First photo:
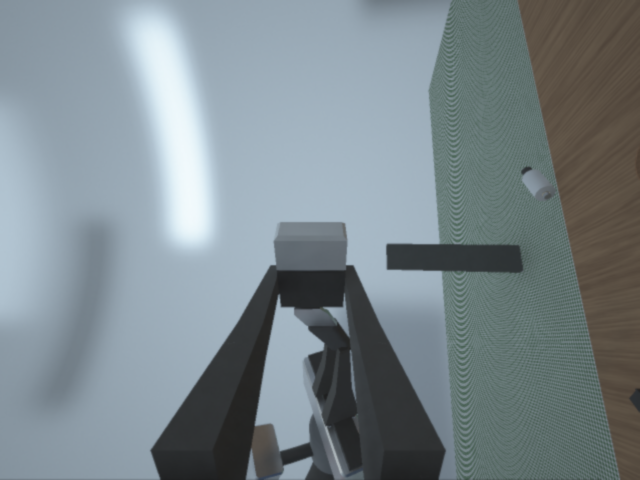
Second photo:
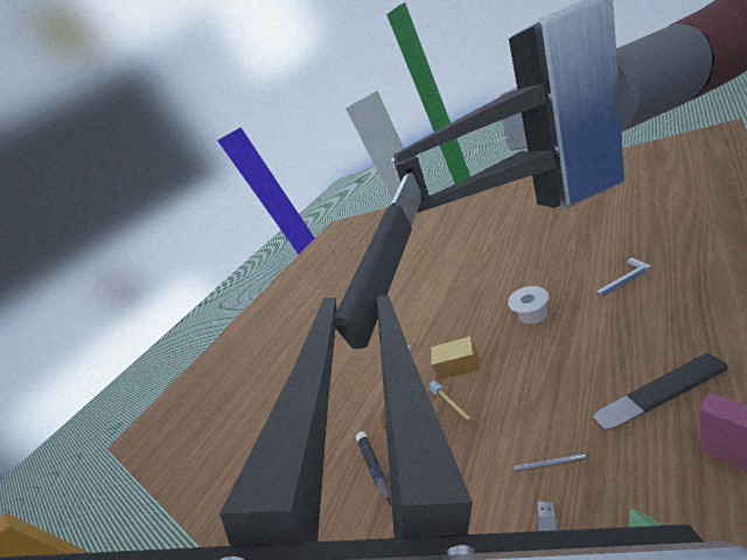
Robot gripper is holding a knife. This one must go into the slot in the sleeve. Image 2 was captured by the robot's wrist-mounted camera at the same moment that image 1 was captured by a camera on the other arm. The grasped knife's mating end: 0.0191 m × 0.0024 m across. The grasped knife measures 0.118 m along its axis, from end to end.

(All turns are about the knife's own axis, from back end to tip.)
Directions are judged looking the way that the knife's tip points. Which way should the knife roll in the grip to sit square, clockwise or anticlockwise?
clockwise
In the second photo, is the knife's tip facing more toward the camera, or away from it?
away
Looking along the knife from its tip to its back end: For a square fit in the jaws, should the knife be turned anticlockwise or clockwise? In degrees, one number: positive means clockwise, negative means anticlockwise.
-28
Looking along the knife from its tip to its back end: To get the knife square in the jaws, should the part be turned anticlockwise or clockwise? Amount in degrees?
anticlockwise, 28°
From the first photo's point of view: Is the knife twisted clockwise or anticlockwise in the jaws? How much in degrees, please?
clockwise, 28°
